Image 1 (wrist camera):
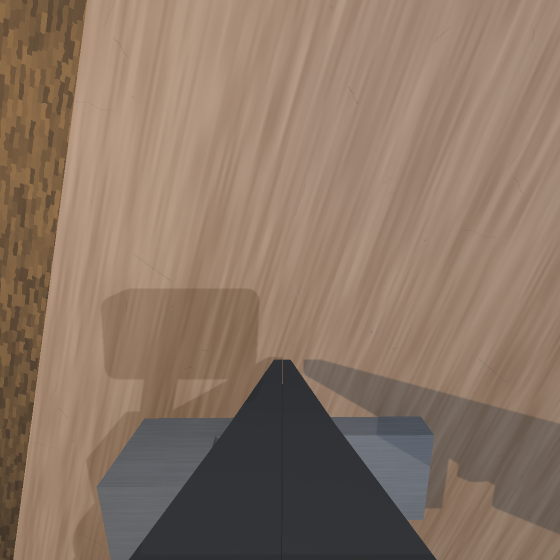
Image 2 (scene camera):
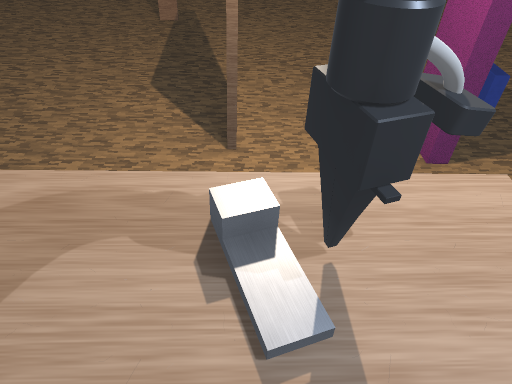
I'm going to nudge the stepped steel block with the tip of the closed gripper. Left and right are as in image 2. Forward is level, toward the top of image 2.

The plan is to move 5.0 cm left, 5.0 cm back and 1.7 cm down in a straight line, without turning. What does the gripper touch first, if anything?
The stepped steel block
